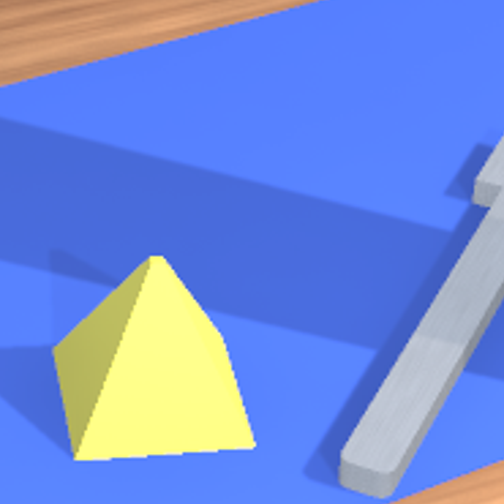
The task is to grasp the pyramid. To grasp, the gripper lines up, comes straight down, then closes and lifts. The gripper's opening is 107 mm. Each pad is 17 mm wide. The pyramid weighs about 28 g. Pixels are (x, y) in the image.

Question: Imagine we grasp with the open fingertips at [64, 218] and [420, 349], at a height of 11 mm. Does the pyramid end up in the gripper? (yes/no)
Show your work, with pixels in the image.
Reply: Way in: clear.
Between the pads: nothing. They close 10 mm to the side of it.
Answer: no
